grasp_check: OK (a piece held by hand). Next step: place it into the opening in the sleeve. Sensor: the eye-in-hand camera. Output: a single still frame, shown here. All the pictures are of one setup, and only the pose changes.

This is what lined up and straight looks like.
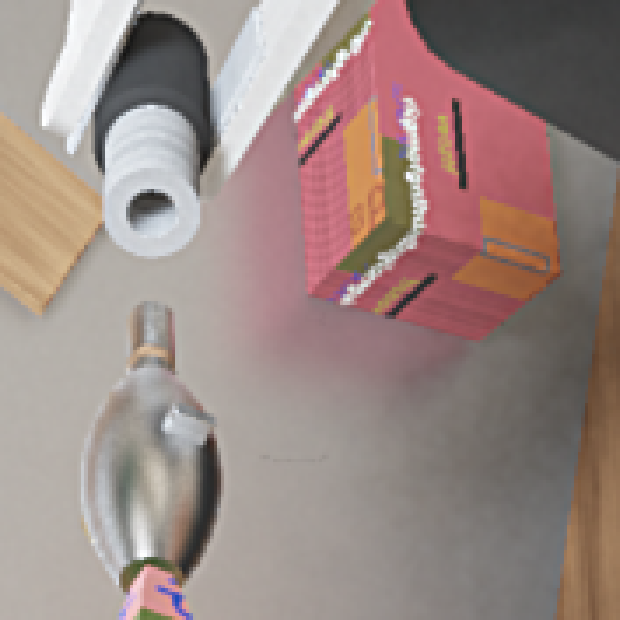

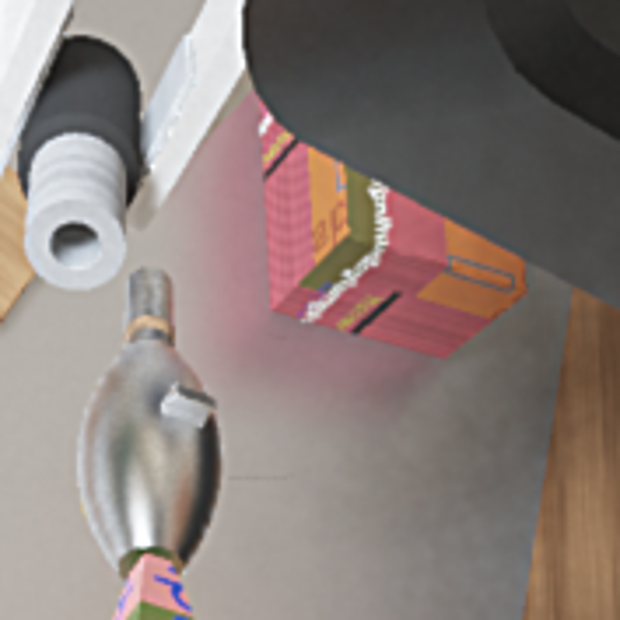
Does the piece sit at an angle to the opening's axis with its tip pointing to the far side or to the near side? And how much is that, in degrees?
near side, 4°
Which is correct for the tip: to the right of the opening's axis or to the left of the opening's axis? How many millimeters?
right, 8 mm
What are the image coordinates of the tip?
(149, 286)
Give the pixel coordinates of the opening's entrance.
(75, 245)

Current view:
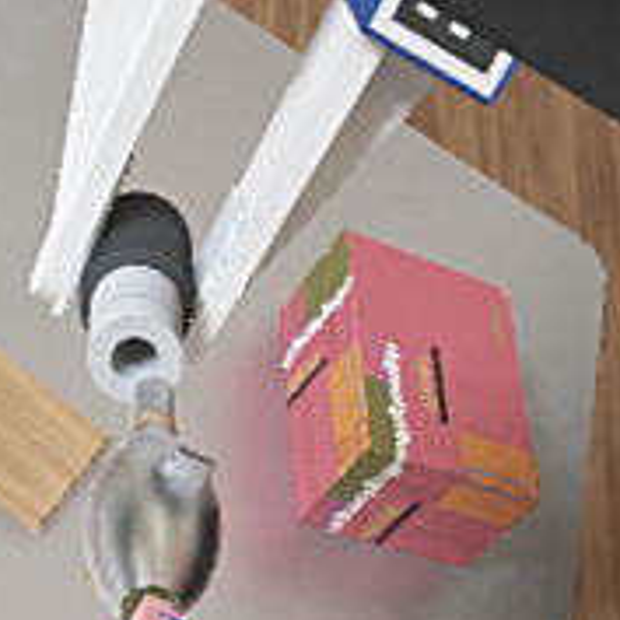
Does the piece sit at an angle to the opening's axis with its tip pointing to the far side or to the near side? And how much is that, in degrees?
near side, 2°
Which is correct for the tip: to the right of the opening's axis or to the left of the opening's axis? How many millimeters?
right, 2 mm
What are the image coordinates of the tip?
(153, 396)
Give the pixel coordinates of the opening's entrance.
(135, 360)
